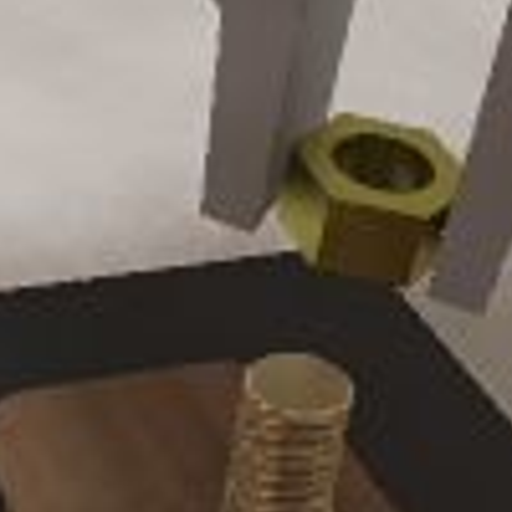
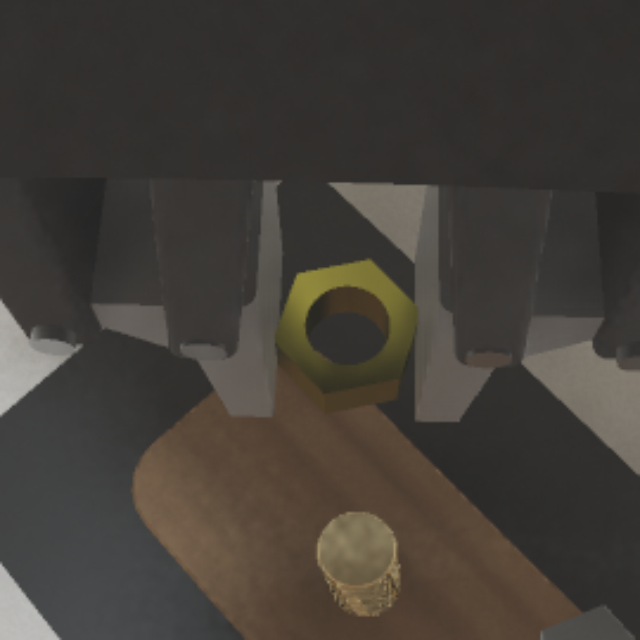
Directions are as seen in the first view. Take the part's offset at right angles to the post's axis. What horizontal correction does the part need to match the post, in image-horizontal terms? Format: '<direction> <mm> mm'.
left 3.6 mm

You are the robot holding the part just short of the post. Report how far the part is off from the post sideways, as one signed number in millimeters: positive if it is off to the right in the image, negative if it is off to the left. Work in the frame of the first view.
+3.6 mm

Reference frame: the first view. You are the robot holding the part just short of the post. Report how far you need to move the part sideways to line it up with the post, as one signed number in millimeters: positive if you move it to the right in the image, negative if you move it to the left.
-3.6 mm

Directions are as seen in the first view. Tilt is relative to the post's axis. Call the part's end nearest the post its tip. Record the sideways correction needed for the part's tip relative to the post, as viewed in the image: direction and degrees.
Right, 4°

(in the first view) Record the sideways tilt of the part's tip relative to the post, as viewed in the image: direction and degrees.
Left, 4°

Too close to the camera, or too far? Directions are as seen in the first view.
Too far.

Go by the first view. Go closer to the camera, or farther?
Closer.
